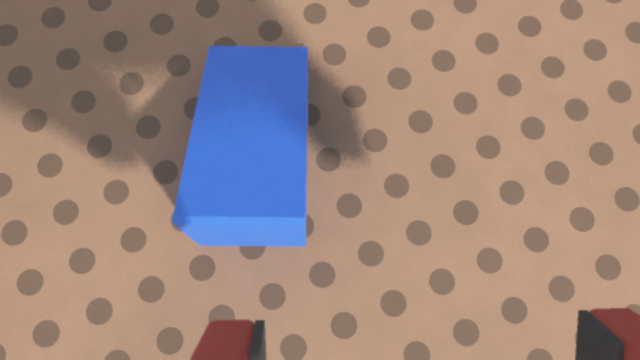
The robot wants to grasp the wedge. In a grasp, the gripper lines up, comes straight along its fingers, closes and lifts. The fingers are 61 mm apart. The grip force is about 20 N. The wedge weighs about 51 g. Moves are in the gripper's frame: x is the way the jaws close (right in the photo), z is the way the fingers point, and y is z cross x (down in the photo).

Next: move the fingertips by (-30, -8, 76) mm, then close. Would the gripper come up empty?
No

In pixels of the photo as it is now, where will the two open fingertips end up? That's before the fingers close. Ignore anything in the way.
(182, 225) and (376, 220)

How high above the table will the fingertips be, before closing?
11 mm

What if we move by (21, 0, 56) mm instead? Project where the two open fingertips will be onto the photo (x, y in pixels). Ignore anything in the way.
(351, 265) and (561, 259)

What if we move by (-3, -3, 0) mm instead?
(252, 350) and (561, 340)

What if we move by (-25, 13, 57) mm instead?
(194, 310) and (403, 304)

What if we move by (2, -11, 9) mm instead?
(275, 293) and (566, 285)

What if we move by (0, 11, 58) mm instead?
(279, 299) and (486, 293)
